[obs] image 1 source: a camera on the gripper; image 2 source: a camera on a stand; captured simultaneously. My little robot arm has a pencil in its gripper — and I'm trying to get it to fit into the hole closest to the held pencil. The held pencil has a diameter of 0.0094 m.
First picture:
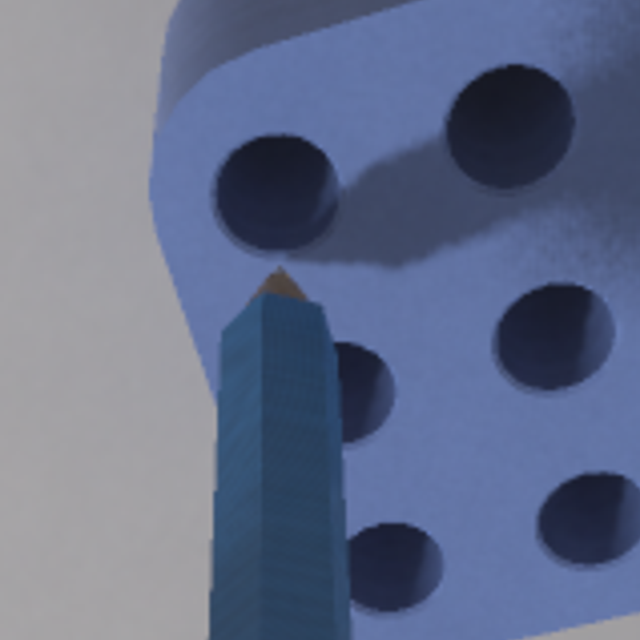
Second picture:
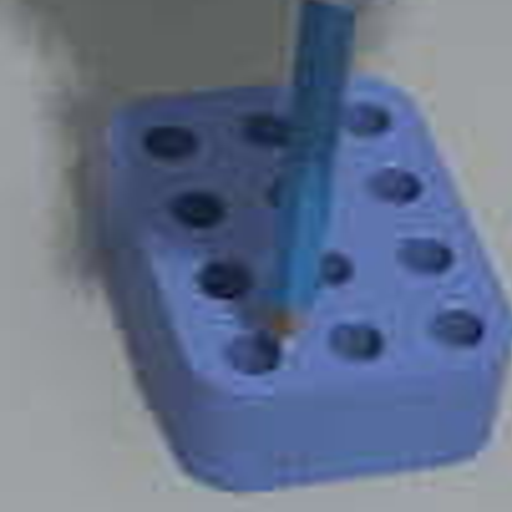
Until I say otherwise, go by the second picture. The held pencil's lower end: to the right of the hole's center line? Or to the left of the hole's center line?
Right
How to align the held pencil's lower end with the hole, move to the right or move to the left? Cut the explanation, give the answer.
Left
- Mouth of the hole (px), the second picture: [252, 352]
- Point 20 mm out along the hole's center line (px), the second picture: [264, 270]
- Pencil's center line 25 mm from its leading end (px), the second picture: [298, 243]
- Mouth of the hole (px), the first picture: [278, 196]
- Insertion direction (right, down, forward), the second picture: [-0.05, 0.65, 0.76]
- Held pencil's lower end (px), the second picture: [285, 347]
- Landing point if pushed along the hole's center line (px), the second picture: [284, 354]
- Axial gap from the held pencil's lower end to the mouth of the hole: 1.7 mm
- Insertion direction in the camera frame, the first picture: [0.02, -0.68, 0.73]
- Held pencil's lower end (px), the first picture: [279, 271]
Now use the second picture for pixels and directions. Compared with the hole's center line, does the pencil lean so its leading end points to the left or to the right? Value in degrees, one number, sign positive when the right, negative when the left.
+1
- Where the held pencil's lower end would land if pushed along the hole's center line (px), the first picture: [279, 261]
